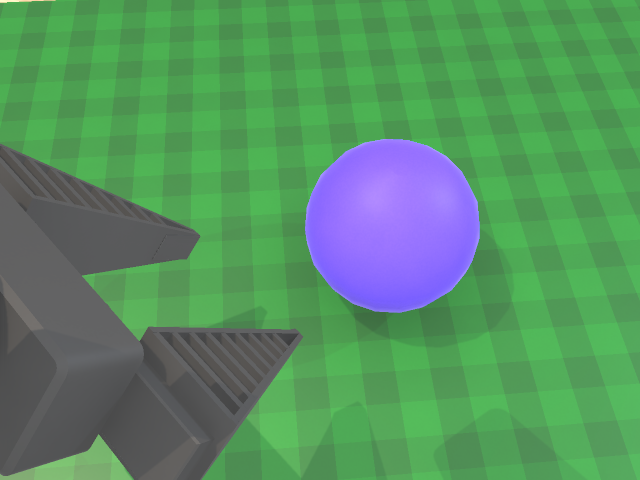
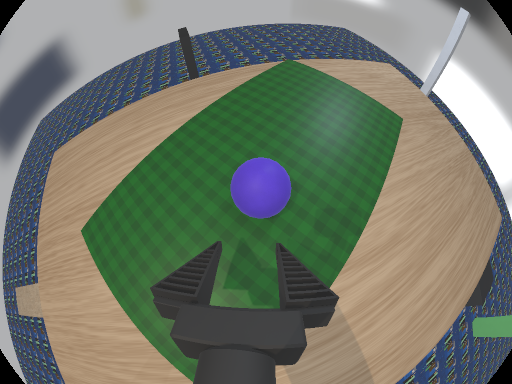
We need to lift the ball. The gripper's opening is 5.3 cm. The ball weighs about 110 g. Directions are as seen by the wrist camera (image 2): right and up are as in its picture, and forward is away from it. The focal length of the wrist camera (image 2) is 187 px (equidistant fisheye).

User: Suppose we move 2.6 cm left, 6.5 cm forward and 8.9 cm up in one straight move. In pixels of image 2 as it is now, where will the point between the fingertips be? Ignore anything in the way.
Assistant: (230, 165)

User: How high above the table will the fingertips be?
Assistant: 3.0 cm

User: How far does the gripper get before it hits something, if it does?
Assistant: About 3.7 cm

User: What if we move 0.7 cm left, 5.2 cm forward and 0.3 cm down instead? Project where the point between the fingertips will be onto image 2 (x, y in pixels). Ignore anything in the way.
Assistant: (244, 237)

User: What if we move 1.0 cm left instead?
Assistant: (238, 246)

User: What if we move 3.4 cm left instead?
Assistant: (214, 246)

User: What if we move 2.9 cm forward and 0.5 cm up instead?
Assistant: (249, 234)

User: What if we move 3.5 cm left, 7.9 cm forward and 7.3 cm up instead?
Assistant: (225, 177)
